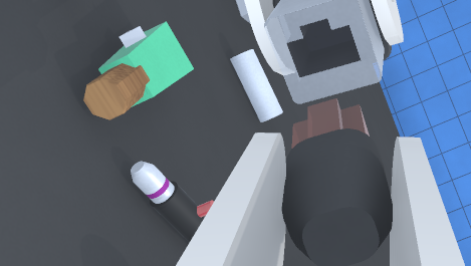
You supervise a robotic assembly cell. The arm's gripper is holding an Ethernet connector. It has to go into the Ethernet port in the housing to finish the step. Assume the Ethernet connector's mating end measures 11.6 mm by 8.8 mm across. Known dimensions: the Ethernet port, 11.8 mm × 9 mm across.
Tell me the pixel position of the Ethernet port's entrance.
[323, 51]
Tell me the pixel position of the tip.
[332, 130]
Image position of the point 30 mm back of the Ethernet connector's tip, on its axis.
[339, 221]
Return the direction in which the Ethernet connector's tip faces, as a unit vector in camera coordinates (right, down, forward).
[-0.11, -0.41, 0.91]
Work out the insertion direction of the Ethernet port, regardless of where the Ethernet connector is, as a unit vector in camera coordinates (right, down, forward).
[0.02, -0.44, 0.90]
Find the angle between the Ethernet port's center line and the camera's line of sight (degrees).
19 deg
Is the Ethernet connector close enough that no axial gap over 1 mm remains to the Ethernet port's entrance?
no
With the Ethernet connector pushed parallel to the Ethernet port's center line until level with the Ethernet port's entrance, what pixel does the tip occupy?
[338, 103]
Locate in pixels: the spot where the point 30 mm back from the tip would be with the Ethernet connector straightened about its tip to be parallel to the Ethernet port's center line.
[309, 229]
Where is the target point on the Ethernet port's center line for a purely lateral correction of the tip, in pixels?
[315, 75]
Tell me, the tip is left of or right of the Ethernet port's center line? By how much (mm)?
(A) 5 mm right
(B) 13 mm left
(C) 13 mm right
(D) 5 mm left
A
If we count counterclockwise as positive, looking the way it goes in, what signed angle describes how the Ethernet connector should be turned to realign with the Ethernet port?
2°
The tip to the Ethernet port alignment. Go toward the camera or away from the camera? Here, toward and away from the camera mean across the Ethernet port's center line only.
toward
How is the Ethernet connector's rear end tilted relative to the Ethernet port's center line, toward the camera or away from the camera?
toward
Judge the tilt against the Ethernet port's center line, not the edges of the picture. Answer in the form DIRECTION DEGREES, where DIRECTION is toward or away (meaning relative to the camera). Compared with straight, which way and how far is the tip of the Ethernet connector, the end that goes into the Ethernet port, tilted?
away 4
